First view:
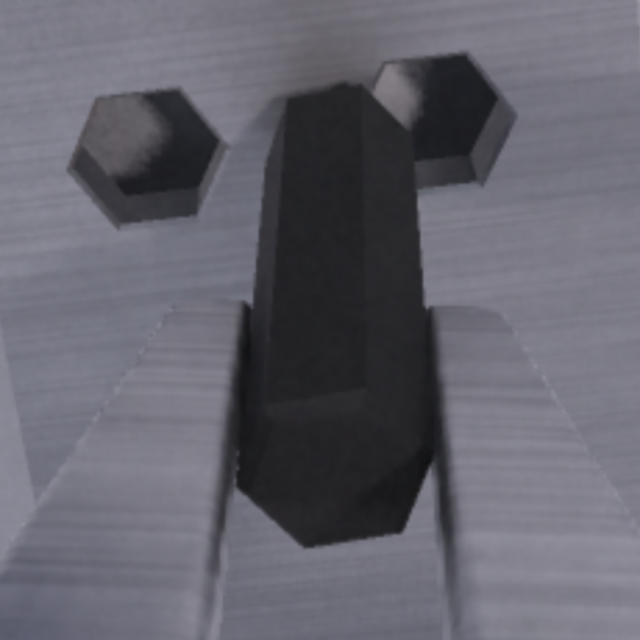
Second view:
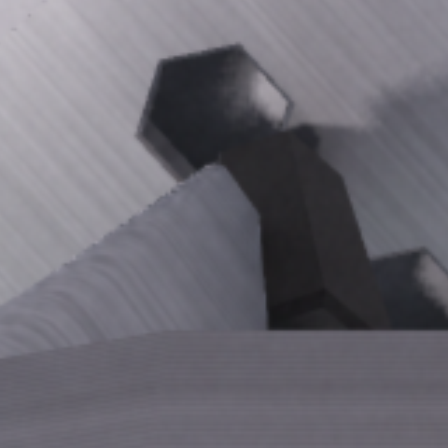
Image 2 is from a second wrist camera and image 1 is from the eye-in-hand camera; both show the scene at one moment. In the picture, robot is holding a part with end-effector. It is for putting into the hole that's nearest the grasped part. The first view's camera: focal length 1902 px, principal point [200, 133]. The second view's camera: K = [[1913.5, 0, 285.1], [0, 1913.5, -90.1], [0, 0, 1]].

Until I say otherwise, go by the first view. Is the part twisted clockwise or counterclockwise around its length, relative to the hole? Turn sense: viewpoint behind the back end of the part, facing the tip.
Counterclockwise
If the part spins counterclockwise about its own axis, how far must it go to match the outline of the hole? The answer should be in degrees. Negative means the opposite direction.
-6
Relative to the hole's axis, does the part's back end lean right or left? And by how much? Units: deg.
Left, 3 deg
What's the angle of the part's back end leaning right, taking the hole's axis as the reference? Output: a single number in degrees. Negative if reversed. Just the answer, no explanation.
-3
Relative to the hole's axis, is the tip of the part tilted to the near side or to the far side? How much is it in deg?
Near side, 4 deg
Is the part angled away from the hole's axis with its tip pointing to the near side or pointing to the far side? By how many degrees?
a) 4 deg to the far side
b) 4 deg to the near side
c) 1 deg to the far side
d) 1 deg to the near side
b
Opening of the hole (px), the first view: [433, 125]
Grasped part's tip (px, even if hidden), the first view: [338, 145]
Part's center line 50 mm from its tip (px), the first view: [334, 474]
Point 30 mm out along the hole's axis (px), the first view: [468, 266]
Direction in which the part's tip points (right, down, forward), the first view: [0.07, -0.42, 0.90]
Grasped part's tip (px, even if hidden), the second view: [273, 197]
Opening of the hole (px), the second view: [214, 120]
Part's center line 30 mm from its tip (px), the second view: [289, 295]
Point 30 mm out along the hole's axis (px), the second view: [185, 203]
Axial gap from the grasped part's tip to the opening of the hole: 2.7 mm
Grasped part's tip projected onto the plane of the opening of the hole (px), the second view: [274, 189]
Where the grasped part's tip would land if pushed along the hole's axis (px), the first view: [337, 134]
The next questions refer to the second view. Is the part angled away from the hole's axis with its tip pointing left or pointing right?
Left
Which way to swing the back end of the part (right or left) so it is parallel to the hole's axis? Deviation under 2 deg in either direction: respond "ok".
Left
